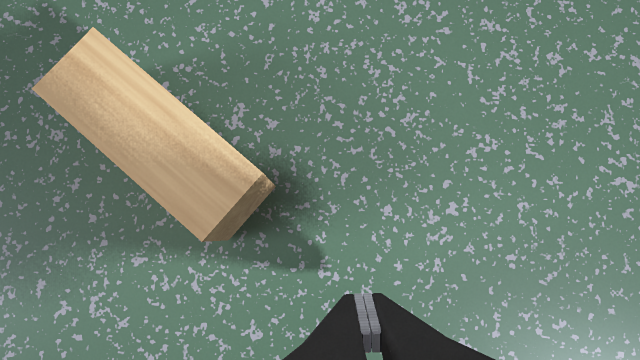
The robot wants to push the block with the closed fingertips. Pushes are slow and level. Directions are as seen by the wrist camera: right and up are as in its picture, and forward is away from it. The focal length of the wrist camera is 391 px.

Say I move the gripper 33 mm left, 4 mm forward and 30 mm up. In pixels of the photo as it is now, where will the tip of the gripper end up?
(241, 187)

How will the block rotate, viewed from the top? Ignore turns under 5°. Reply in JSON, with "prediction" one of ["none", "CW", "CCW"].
{"prediction": "none"}

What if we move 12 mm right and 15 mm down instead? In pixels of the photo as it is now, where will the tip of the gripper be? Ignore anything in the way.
(408, 357)
